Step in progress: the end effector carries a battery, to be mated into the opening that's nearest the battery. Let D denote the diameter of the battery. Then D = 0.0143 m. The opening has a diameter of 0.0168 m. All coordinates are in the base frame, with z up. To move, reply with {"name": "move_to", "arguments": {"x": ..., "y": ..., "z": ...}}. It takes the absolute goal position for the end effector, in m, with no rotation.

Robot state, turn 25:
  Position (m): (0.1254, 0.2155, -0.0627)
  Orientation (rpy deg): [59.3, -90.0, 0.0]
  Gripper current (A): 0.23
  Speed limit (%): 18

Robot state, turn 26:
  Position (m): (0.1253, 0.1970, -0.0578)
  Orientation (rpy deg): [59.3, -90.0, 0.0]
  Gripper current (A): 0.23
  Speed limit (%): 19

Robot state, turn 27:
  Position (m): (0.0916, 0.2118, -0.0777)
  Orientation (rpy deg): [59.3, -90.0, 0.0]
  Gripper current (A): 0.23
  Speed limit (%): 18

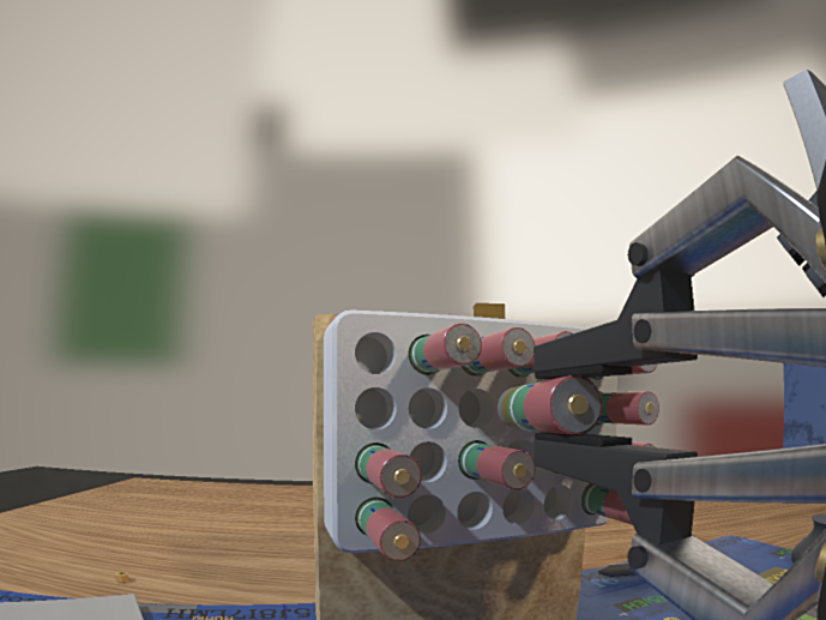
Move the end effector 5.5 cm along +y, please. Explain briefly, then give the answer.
Now at (0.0916, 0.2118, -0.0777)
Move by (0.0000, 0.0550, 0.0000)
x: 0.0916 + 0.0000 = 0.0916
y: 0.2118 + 0.0550 = 0.2668
z: -0.0777 + 0.0000 = -0.0777
So: {"name": "move_to", "arguments": {"x": 0.0916, "y": 0.2668, "z": -0.0777}}

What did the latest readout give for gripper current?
0.23 A
